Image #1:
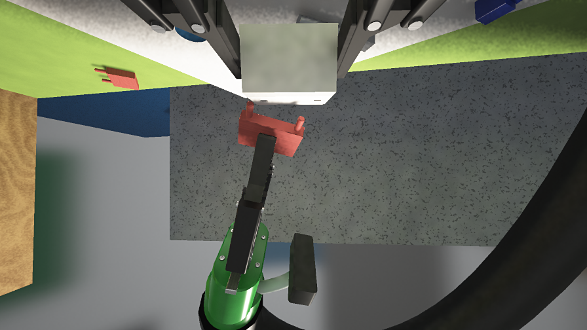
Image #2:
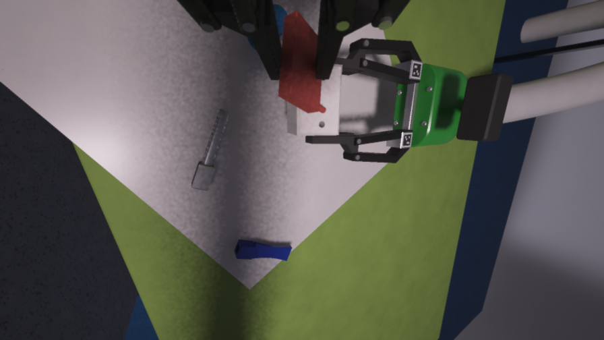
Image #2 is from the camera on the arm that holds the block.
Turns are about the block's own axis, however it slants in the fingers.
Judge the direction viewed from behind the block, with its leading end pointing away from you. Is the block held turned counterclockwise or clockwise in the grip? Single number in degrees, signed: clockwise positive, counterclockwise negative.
5
